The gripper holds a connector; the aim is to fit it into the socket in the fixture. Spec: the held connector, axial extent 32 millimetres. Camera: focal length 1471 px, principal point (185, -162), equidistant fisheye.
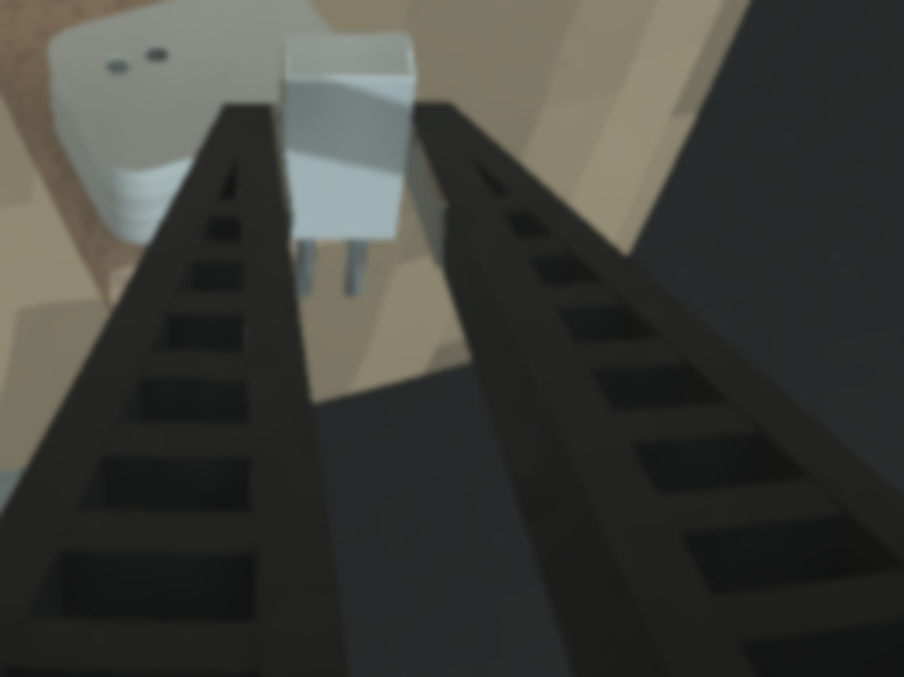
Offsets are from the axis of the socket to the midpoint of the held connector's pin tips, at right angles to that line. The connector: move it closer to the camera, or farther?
Farther
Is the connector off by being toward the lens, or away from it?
Toward the lens, 36.4 mm.
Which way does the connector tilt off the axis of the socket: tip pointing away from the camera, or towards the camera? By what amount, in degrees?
0 deg
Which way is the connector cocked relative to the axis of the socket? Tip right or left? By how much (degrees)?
0 deg
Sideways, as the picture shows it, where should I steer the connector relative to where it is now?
Further left
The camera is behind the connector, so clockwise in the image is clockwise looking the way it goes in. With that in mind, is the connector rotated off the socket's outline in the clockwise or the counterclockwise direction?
It's rotated off in the clockwise direction.
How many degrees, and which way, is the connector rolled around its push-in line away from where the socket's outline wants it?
25° clockwise.
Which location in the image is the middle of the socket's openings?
(137, 58)
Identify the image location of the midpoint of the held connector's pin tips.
(327, 290)
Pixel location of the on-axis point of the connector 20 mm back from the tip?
(340, 153)
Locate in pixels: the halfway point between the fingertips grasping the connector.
(337, 127)
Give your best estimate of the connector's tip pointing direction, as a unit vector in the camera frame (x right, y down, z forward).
[0.01, 0.84, 0.55]
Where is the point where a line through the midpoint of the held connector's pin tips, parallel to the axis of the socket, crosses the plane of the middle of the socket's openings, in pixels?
(326, 297)
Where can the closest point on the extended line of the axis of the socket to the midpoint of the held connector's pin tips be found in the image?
(137, 51)
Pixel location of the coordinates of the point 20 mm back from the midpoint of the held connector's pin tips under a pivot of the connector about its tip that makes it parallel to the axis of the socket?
(340, 153)
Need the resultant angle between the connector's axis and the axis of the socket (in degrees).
0
